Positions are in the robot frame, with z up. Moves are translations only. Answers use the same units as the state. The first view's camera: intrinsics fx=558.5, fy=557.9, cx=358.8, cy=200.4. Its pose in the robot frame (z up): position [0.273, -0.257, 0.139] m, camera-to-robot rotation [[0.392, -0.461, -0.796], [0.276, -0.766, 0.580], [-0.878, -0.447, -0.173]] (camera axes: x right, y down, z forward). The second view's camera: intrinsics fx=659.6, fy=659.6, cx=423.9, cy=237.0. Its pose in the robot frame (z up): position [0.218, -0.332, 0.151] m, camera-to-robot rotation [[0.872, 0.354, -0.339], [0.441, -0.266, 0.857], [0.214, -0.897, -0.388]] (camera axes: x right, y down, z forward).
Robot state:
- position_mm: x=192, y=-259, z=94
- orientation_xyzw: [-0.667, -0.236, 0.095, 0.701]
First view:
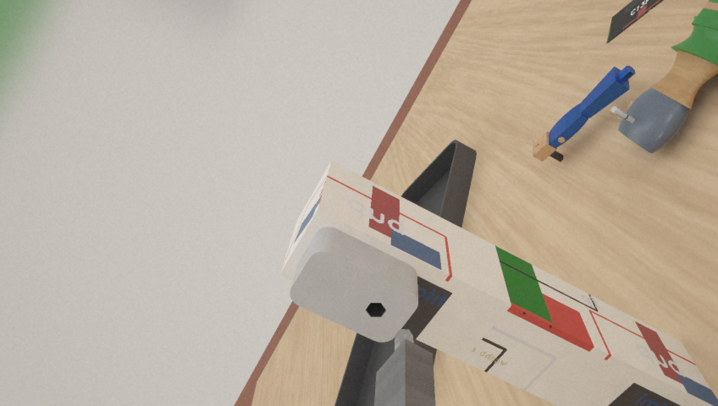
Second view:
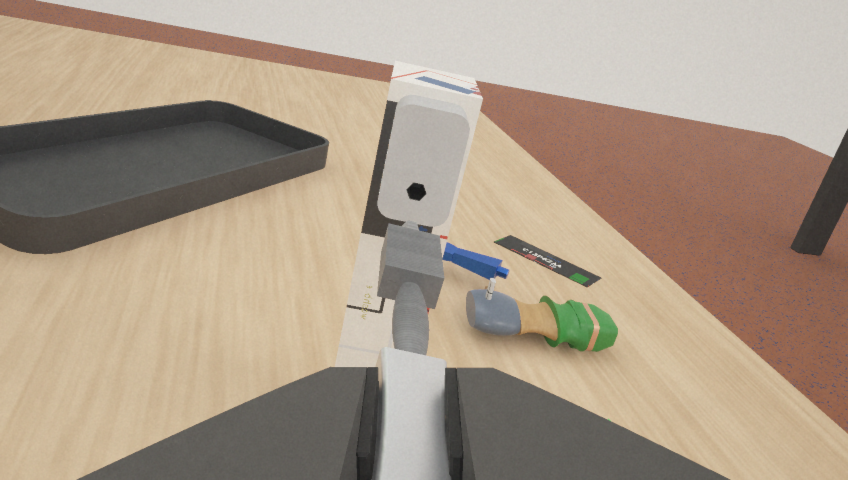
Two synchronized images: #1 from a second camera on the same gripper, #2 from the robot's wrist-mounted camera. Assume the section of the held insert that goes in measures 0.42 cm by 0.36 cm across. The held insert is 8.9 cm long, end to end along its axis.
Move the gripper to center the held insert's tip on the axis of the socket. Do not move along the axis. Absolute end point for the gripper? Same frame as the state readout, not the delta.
x=192, y=-259, z=101
